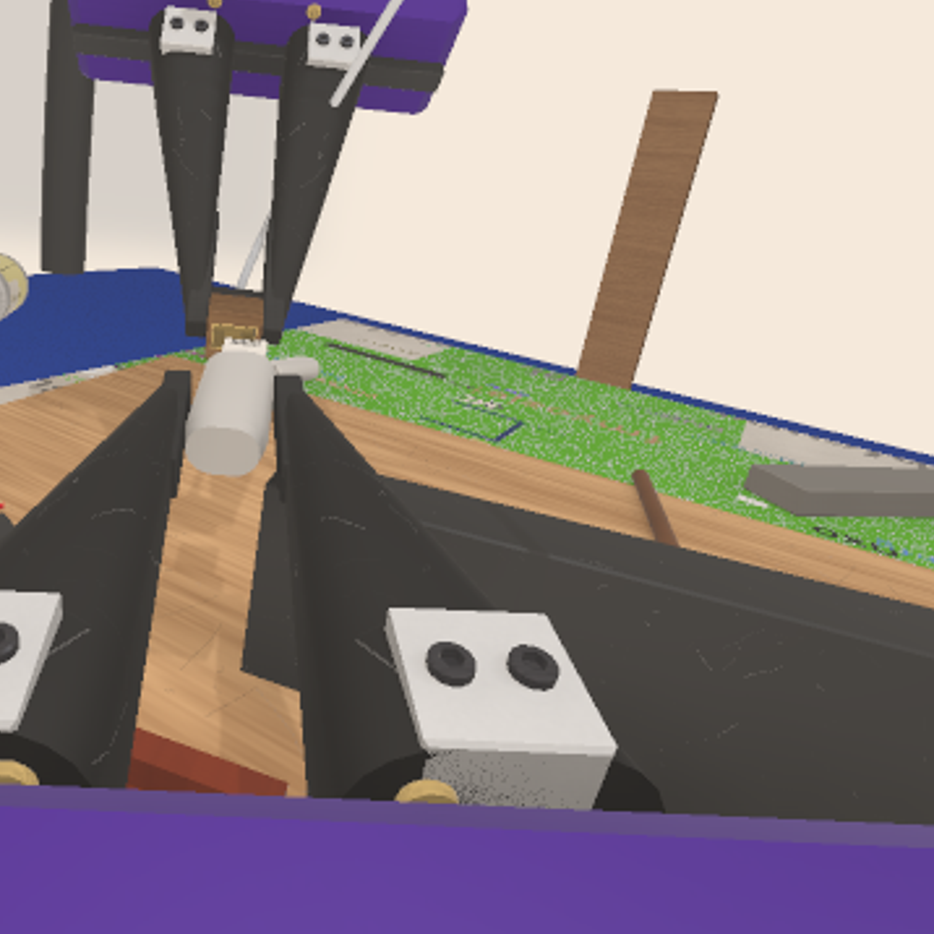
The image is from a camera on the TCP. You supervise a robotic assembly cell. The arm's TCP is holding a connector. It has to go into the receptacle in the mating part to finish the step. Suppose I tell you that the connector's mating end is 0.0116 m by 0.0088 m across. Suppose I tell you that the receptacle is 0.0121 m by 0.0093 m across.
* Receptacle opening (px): [233, 338]
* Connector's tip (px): [245, 350]
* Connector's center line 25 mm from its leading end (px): [236, 392]
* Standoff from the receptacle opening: 7.6 mm
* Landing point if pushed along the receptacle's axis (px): [245, 340]
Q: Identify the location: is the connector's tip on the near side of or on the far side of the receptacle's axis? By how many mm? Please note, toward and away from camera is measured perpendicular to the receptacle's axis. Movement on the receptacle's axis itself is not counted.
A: 0.5 mm to the far side
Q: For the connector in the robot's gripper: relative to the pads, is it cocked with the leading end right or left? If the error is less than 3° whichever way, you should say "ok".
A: Right
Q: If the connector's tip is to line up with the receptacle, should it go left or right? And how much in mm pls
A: 3.6 mm left
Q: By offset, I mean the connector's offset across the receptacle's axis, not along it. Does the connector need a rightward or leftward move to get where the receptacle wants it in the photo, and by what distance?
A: Leftward, 3.6 mm
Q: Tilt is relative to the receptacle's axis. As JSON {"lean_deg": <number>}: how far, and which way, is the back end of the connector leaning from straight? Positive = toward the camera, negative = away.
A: {"lean_deg": -3}
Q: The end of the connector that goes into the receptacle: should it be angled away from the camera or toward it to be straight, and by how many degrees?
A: Away from the camera, 3°
